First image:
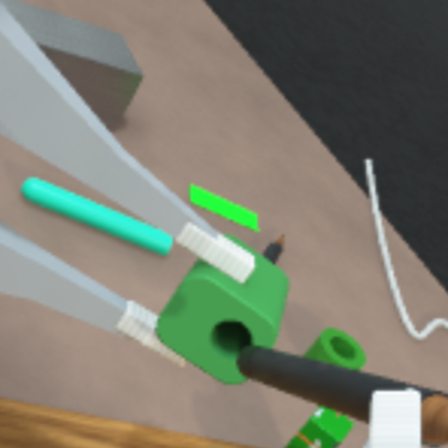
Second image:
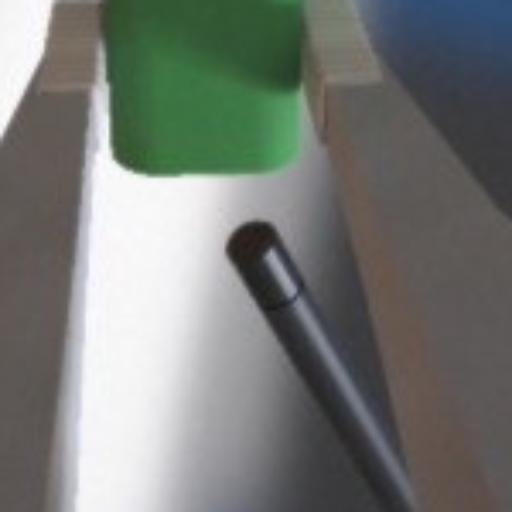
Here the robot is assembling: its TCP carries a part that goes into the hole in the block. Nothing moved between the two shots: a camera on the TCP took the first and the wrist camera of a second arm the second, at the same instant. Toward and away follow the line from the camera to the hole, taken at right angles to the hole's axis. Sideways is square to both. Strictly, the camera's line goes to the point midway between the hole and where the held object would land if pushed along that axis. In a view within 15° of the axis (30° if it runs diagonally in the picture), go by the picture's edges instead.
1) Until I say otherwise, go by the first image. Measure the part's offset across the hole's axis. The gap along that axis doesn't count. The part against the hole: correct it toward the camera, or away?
away
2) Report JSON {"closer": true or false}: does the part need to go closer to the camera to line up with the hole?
{"closer": false}
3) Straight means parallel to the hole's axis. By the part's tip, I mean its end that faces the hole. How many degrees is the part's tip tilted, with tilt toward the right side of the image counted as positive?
-16°
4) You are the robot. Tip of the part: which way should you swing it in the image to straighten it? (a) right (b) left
a
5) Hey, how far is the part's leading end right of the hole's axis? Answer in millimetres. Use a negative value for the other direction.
+7.8
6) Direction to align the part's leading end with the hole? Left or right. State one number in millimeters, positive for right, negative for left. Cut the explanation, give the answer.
-7.8
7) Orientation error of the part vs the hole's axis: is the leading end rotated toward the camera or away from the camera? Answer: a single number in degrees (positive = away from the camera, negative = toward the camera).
+21
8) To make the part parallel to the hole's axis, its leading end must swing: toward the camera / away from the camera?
Toward
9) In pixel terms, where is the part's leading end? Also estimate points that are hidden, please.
(252, 361)
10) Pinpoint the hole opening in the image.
(231, 339)
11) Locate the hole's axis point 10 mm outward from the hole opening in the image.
(227, 350)
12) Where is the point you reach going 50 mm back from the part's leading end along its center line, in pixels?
(313, 380)
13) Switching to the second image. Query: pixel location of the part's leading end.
(248, 237)
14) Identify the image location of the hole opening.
(203, 110)
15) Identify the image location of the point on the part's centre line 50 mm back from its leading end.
(352, 414)
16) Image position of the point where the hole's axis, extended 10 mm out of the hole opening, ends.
(204, 168)
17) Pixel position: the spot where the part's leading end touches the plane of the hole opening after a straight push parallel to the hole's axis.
(247, 93)
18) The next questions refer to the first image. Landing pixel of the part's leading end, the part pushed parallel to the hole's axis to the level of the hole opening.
(261, 332)
